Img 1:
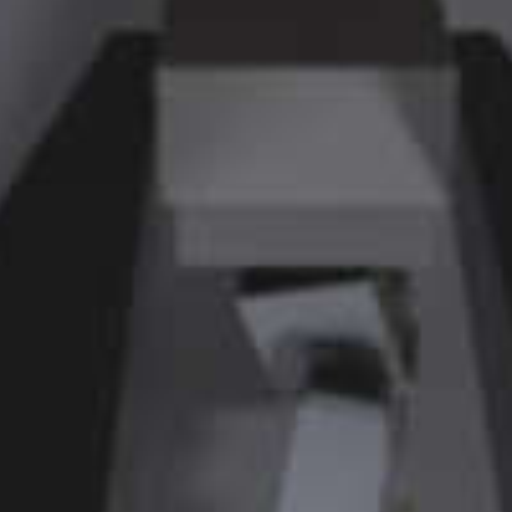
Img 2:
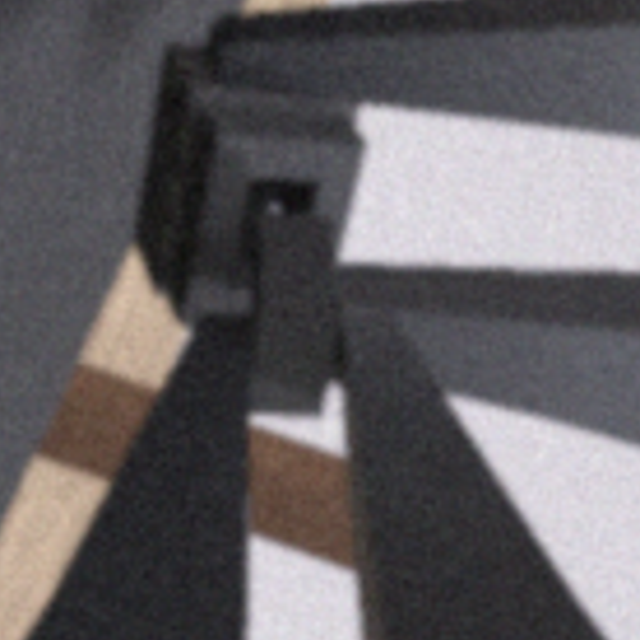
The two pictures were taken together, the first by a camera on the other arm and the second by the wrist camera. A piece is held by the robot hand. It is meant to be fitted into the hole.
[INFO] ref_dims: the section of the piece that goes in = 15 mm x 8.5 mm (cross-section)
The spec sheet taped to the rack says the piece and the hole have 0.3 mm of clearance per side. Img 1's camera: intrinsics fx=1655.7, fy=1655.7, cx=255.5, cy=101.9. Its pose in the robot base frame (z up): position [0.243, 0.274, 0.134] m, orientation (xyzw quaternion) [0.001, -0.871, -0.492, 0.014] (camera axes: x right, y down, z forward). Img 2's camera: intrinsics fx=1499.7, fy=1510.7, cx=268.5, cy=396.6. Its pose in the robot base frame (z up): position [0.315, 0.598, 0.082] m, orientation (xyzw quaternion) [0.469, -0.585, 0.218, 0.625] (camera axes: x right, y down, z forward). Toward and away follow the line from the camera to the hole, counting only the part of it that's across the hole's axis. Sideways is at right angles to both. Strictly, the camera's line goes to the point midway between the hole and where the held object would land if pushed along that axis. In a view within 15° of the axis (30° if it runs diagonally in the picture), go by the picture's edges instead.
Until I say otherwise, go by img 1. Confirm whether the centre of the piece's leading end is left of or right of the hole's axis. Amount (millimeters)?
Right, 0.4 mm
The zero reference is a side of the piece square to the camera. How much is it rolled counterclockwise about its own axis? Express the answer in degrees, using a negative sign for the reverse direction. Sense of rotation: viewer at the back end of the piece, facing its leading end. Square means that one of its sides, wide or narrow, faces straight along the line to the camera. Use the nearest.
+20.7
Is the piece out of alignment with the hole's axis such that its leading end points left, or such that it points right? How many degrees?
Left, 17.0°
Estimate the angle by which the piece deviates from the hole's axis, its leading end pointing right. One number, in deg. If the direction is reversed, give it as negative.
-17.0
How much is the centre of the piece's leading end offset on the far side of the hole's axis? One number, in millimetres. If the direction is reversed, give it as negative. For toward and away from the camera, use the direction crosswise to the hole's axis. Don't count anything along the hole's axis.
-1.0
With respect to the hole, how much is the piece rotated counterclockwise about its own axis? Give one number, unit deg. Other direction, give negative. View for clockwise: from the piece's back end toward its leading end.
+8.4
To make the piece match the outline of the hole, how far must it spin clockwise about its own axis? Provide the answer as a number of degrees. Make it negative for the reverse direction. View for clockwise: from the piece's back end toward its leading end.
+8.4
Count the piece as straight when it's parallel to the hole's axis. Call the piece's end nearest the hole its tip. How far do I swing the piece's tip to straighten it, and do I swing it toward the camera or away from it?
12.0°, away from the camera
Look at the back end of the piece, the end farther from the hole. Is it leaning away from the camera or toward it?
Away
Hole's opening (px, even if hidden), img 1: (301, 219)
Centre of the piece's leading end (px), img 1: (304, 261)
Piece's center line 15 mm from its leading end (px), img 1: (341, 352)
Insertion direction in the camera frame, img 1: [0.00, -0.89, -0.46]
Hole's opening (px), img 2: (273, 235)
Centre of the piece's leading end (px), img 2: (290, 257)
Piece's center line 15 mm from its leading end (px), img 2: (292, 351)
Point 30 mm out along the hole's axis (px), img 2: (345, 371)
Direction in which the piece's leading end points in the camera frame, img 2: [-0.01, -0.78, 0.63]
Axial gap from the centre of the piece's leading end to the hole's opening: 4.7 mm
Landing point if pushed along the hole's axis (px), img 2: (280, 238)
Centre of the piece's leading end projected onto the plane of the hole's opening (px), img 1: (305, 224)
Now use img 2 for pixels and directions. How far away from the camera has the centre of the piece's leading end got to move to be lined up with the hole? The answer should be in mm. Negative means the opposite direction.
-0.9
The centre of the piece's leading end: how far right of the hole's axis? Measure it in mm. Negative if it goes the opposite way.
+0.6
